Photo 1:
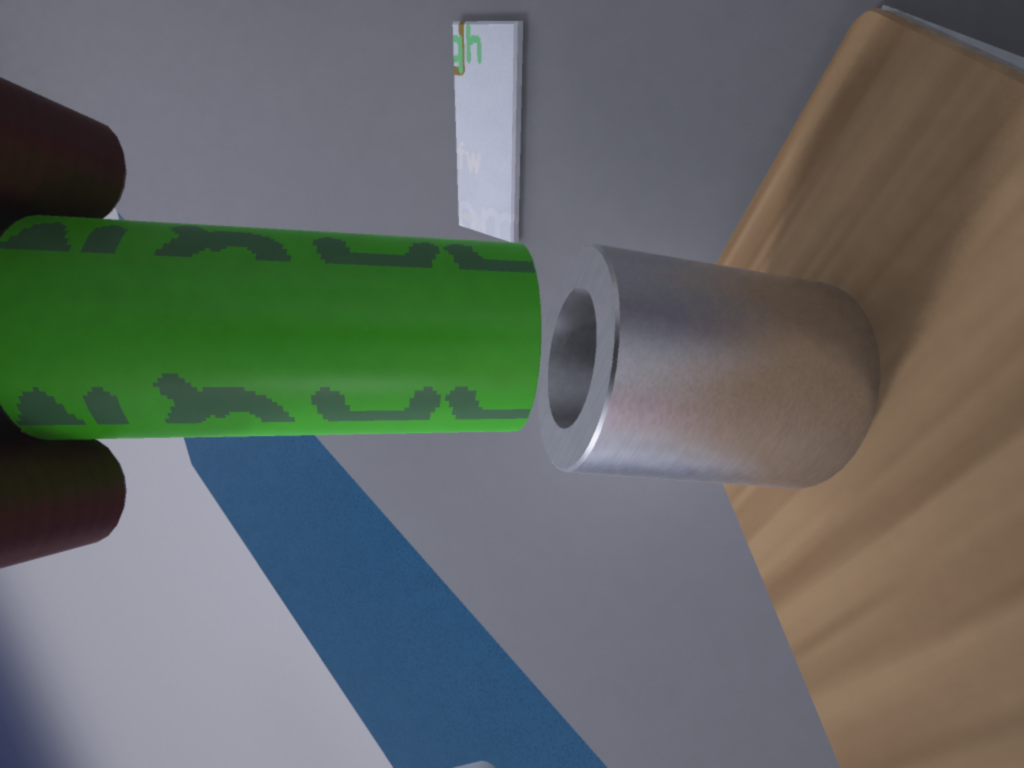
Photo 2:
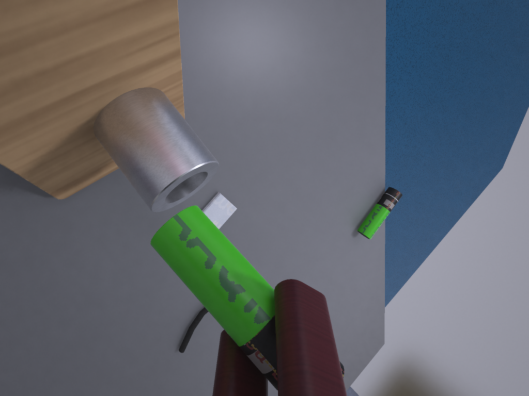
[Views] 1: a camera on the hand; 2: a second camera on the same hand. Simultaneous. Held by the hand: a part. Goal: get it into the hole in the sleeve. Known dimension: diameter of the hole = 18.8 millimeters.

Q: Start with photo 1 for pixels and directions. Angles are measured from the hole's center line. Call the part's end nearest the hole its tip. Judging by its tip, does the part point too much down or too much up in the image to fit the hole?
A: up
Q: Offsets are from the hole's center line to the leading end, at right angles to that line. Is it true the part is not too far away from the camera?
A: Yes
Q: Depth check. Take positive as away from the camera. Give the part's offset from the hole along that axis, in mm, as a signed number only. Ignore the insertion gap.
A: -17
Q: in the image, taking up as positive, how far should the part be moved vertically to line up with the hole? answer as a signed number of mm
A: -2 mm
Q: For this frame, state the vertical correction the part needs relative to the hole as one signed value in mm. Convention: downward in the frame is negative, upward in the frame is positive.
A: -2 mm
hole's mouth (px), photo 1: (569, 357)
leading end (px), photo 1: (518, 338)
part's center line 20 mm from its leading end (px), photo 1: (304, 334)
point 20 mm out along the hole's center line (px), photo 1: (417, 339)
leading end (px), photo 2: (174, 224)
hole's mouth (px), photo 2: (186, 187)
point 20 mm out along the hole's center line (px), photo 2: (219, 230)
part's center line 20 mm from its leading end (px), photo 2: (217, 272)
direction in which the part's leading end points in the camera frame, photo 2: [-0.69, -0.72, 0.13]
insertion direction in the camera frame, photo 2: [-0.62, -0.78, 0.08]
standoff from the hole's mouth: 11 mm
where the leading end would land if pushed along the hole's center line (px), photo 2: (153, 197)
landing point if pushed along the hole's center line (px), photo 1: (622, 351)
